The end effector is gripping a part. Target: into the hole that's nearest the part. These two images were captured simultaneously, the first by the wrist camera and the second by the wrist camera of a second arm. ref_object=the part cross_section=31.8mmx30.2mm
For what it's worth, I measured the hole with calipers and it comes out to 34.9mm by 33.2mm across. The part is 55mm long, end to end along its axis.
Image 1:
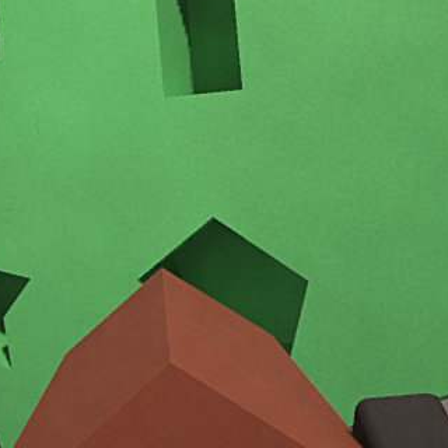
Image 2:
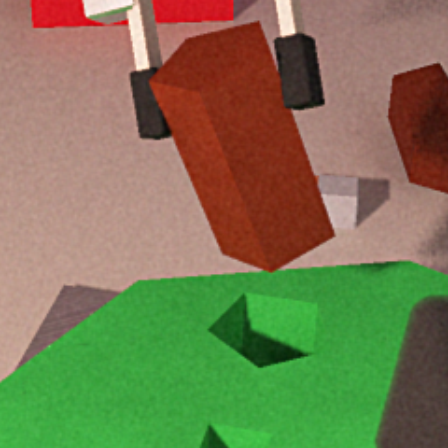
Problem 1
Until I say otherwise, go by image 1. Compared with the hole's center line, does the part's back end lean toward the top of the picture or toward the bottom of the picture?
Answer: up
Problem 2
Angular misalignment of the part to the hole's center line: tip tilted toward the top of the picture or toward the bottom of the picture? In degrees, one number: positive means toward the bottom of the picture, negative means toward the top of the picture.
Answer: +8
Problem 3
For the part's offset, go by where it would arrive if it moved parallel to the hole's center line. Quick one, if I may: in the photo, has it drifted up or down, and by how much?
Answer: Down, 1.4 mm
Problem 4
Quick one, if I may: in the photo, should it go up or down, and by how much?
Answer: Up, 1.4 mm
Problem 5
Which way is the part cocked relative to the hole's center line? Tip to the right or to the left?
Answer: left
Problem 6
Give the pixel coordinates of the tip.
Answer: (172, 379)
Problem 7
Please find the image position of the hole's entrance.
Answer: (221, 309)
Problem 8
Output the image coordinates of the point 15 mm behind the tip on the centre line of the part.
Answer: (175, 414)
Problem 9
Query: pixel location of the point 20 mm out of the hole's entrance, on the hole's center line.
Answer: (193, 344)
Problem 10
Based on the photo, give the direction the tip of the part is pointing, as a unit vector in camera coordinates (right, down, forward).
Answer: [0.02, 0.13, 0.99]
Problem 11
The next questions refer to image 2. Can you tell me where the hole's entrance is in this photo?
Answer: (271, 328)
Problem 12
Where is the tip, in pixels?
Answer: (280, 233)
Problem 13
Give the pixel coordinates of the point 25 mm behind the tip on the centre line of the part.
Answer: (251, 157)
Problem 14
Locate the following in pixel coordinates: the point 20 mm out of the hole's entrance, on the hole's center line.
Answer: (275, 270)
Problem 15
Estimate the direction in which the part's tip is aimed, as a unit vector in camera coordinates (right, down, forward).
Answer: [0.36, 0.75, 0.55]
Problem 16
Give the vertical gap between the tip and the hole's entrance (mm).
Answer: 31.1
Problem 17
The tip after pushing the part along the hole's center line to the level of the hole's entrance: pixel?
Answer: (274, 325)
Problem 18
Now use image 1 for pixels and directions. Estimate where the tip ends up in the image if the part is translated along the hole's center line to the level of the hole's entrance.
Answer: (219, 315)
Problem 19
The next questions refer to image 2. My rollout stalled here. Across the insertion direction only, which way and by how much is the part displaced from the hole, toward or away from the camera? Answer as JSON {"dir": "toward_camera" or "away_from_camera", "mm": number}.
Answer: {"dir": "away_from_camera", "mm": 1.3}
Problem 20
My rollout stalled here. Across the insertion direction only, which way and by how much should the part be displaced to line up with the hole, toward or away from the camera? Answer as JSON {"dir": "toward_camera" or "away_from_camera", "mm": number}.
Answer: {"dir": "toward_camera", "mm": 1.3}
